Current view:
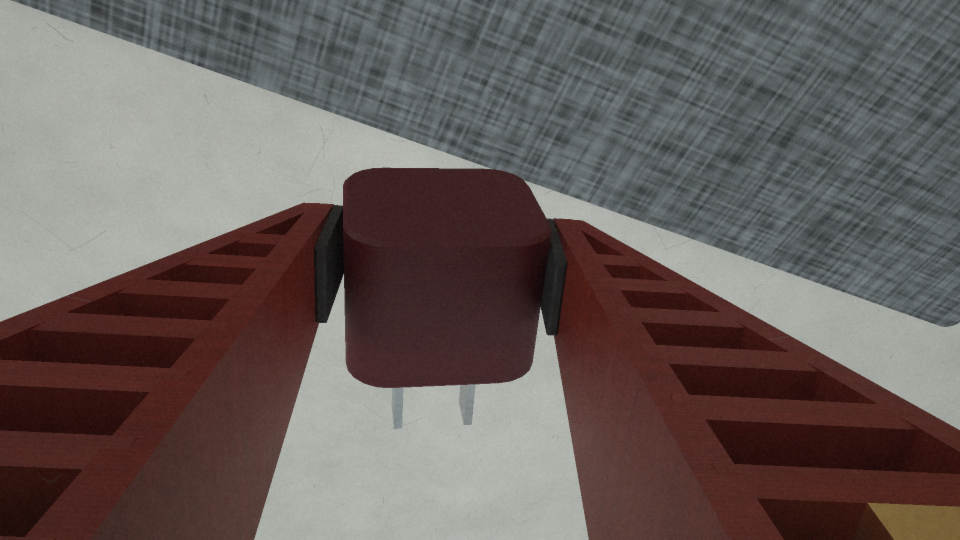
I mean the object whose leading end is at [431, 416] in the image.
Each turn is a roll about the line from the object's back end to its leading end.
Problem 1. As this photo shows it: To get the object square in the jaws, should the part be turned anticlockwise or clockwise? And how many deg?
8° clockwise
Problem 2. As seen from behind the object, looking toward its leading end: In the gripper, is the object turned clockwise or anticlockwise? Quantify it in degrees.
8° anticlockwise
